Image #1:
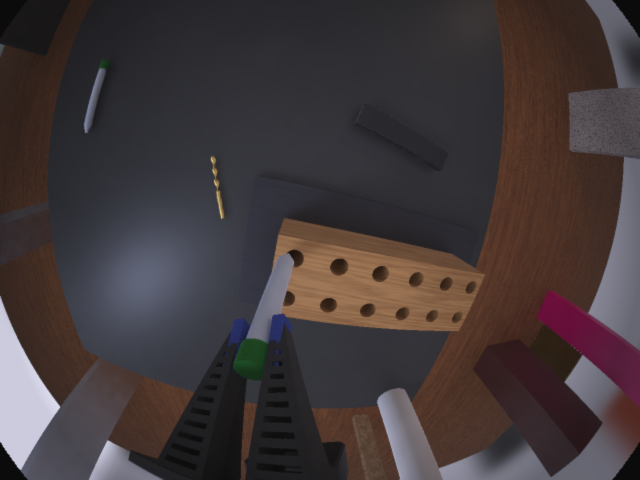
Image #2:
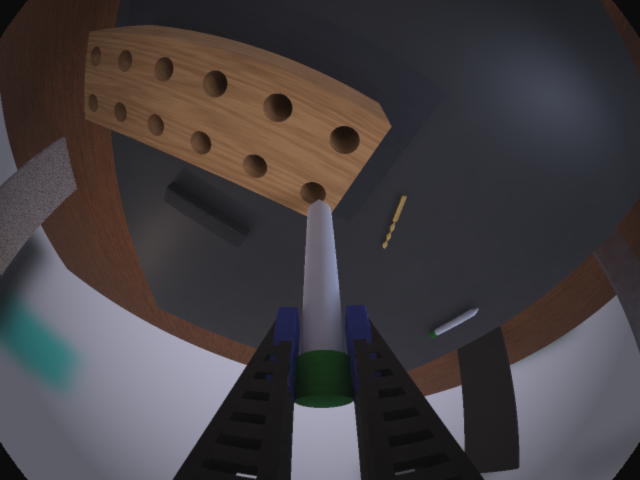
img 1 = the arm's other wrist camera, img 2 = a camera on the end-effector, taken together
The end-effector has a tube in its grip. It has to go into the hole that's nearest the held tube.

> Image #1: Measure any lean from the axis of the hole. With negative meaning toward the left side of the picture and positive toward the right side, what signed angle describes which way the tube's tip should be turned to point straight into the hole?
-6°
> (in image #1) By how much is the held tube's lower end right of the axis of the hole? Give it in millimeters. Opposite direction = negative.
-5
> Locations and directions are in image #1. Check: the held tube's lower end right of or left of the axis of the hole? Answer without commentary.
left
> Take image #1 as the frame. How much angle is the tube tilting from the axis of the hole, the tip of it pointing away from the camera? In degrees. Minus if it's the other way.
-9
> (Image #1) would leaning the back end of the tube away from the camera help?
no
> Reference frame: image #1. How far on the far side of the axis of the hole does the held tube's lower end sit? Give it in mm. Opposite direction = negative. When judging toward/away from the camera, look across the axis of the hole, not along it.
-3
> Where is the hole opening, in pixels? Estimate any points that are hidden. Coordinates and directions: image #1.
(294, 258)
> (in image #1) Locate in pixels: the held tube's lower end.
(287, 255)
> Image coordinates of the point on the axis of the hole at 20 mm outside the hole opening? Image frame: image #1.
(293, 268)
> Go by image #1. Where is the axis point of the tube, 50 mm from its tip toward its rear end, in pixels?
(274, 294)
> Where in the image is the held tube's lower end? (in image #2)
(319, 202)
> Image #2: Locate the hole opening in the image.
(312, 193)
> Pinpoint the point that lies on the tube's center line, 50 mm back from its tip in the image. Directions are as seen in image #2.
(320, 261)
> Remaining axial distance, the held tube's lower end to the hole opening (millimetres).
1 mm
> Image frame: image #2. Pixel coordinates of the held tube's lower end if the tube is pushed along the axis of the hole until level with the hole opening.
(319, 200)
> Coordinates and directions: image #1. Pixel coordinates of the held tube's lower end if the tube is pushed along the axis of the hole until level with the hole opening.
(287, 254)
